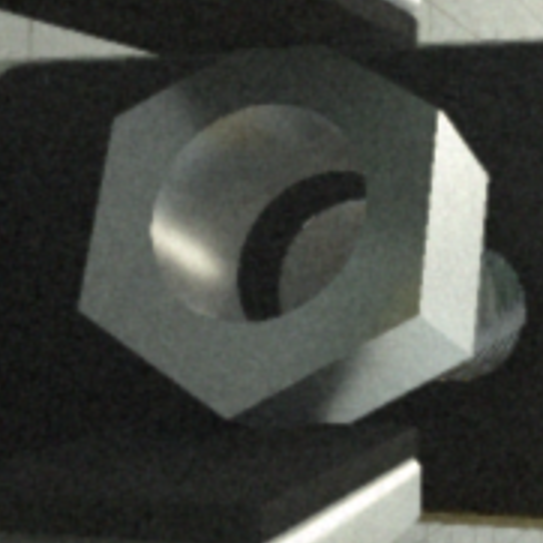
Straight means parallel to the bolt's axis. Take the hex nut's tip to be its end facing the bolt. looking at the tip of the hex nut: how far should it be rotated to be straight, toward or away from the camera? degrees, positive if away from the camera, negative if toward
+3°
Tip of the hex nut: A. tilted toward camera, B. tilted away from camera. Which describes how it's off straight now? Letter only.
A
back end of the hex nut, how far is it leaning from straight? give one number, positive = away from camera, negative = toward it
+3°
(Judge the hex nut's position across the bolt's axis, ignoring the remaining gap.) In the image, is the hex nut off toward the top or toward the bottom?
Top
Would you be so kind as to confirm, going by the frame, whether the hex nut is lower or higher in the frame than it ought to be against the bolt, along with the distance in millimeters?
Higher, 1.2 mm
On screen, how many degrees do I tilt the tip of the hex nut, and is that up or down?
10°, up
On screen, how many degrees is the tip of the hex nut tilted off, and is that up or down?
10°, down
